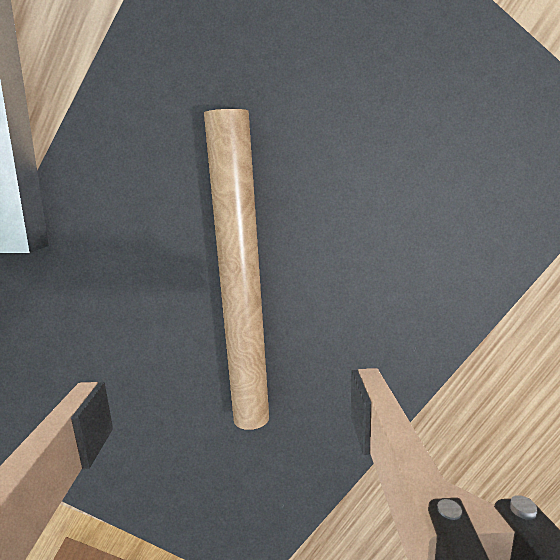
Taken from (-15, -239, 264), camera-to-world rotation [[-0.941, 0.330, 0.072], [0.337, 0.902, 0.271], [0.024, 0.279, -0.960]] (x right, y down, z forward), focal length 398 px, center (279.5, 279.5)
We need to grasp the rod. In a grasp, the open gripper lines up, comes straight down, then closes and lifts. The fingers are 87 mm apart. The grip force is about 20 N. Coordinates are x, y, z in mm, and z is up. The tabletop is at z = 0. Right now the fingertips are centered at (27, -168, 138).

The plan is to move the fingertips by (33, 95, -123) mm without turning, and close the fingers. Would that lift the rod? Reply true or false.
true

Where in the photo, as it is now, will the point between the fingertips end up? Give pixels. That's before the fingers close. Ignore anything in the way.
(252, 424)

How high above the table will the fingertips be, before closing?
15 mm

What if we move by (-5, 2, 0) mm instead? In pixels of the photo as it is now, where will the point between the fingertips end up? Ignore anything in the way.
(246, 400)

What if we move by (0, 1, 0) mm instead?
(231, 401)
